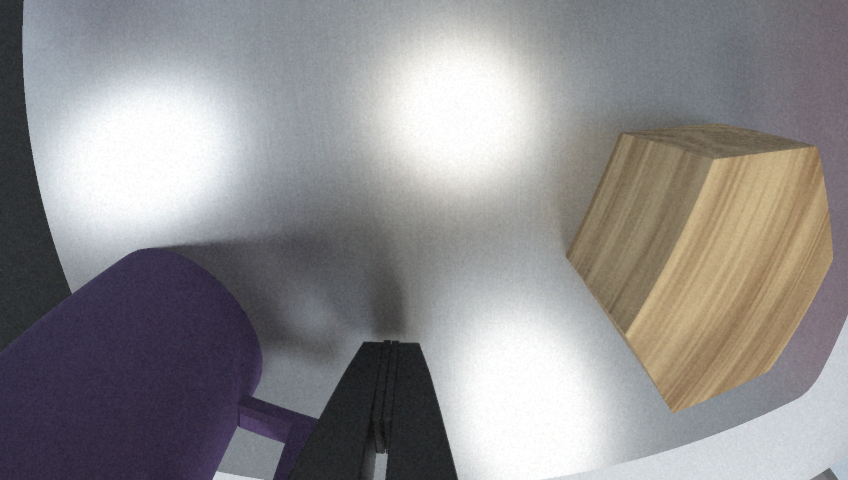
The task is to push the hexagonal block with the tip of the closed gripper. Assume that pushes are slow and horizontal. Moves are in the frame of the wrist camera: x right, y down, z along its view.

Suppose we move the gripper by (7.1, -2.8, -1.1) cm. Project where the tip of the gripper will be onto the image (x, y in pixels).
(621, 272)

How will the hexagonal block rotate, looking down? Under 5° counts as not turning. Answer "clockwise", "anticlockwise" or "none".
none
